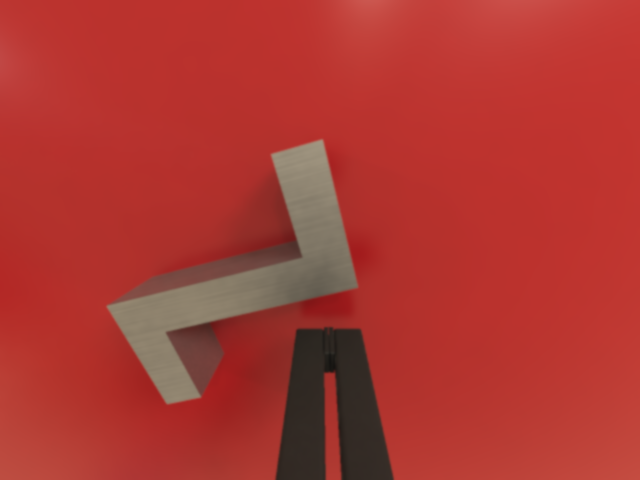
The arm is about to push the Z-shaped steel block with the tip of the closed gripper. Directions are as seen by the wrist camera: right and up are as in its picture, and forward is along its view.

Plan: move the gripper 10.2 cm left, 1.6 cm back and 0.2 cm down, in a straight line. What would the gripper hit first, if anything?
The Z-shaped steel block

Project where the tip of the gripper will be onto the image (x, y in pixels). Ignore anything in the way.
(97, 356)

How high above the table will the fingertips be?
2.8 cm
